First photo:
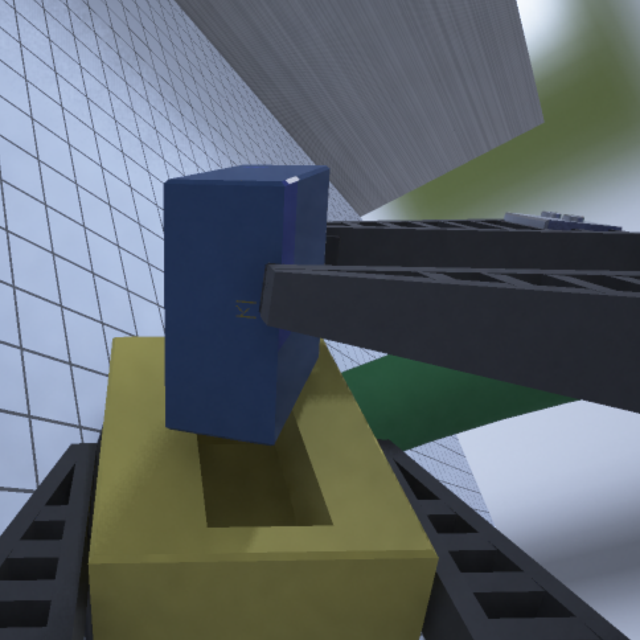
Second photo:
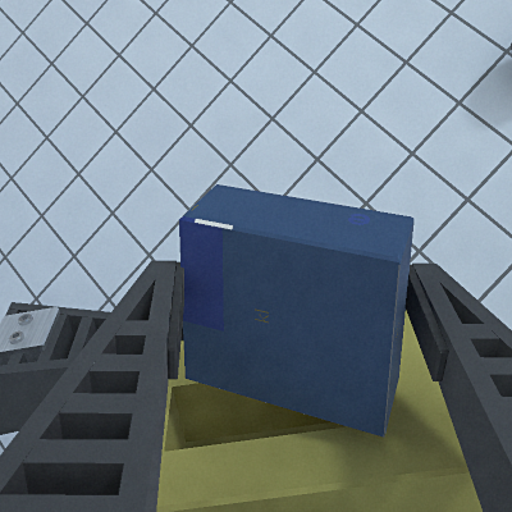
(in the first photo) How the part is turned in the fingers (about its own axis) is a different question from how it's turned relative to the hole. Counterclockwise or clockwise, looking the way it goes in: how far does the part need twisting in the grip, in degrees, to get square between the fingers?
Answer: counterclockwise, 23 degrees
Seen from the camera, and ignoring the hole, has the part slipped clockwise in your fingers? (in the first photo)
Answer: Yes
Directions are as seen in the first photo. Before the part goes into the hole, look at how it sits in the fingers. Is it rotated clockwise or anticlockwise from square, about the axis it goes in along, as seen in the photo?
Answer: It's rotated clockwise from square.
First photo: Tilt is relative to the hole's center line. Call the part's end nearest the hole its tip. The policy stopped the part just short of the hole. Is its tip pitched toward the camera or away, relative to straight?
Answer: Its tip is pitched toward the camera.
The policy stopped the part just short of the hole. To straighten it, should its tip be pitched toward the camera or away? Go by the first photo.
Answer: Its tip should be pitched away from the camera.
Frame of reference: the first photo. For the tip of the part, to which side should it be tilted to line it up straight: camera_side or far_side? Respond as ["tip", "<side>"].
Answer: ["tip", "far_side"]
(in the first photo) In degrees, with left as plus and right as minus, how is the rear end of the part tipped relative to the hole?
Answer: +2°
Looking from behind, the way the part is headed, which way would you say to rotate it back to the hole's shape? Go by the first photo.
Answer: Counterclockwise.
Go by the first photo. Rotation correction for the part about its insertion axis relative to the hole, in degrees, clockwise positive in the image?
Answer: -23
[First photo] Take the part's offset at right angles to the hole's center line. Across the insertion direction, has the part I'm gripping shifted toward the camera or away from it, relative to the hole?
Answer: It has shifted away from the camera.
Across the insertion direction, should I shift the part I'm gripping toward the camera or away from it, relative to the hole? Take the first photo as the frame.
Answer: I should shift it toward the camera.
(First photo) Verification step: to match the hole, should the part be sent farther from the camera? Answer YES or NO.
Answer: NO
